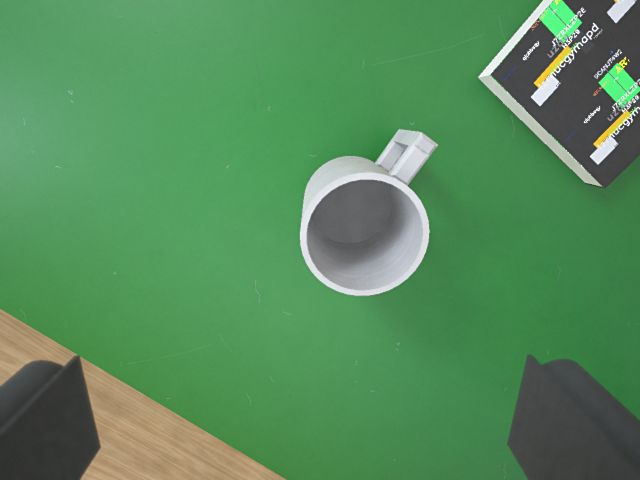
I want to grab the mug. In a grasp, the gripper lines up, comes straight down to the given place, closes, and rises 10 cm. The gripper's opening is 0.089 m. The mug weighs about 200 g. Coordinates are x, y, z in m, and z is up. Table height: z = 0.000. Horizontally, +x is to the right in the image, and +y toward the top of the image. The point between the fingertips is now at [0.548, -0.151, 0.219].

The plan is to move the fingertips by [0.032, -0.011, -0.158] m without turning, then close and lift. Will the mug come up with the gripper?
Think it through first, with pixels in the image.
Open fingertips: [291, 230] and [431, 231]
Their height above the table: 0.062 m
Way in: clear.
The fingers overlap it by 0.027 m from their tips.
Width at the pads: 0.071 m
Once gripped, the pads press on it head-on.
Weight: about 200 g
Center of mass: [360, 207], 0.010 m horizontally from the middle of where it's gripped
The pads can hold that.
Answer: Yes

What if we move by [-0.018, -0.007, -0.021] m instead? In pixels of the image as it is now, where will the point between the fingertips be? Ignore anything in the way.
[240, 366]

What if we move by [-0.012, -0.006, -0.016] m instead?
[259, 373]
